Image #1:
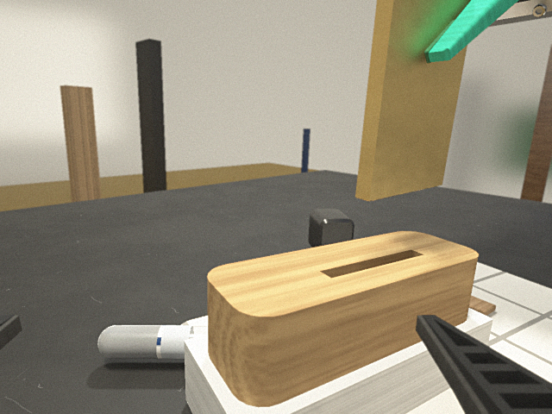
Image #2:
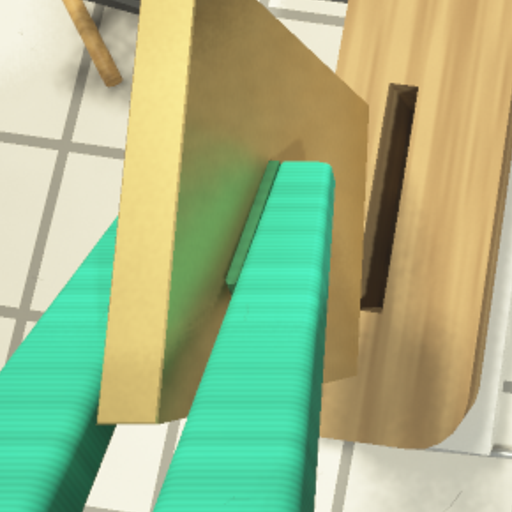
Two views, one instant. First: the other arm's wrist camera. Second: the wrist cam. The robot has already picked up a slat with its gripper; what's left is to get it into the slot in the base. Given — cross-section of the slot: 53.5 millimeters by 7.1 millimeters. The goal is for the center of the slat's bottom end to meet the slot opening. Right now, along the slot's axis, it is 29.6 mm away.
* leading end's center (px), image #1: [402, 190]
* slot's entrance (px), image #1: [375, 262]
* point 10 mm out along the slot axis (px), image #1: [378, 239]
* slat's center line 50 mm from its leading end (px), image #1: [421, 61]
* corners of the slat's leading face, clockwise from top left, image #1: [355, 197], [428, 182], [442, 185], [369, 201]
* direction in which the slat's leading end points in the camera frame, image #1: [-0.04, 0.96, 0.29]
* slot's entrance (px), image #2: [385, 195]
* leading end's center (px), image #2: [347, 236]
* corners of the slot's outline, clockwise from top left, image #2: [389, 82], [418, 86], [382, 313], [351, 309]
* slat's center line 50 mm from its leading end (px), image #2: [247, 203]
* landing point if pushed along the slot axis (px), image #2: [377, 244]
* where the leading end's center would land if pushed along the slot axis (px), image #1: [394, 257]
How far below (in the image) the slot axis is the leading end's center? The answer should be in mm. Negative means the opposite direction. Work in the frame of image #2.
11.4
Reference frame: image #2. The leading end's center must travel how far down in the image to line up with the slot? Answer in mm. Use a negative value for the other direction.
-11.4
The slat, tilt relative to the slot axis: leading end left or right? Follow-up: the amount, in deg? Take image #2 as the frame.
right, 3°
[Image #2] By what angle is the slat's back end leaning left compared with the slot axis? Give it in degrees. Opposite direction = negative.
3
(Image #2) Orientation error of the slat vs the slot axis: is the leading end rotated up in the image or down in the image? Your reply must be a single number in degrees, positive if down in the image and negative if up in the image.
2
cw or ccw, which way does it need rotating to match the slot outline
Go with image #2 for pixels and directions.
cw
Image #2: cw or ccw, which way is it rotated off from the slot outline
ccw
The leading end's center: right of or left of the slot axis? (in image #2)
left
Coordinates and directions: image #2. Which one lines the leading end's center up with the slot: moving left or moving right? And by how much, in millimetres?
right, 1.5 mm
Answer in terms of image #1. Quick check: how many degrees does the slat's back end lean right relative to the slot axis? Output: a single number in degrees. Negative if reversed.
1
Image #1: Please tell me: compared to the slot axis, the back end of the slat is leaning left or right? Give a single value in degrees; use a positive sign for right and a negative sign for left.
1
